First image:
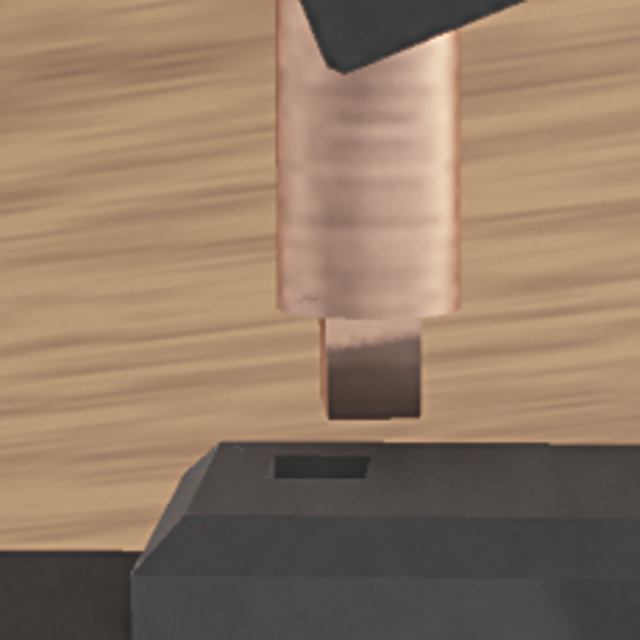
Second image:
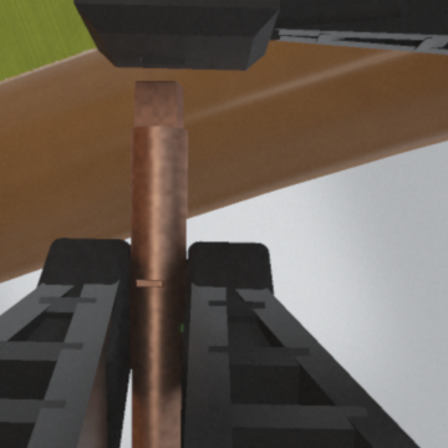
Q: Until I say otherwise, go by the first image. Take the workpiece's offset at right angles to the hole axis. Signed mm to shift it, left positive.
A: 3 mm
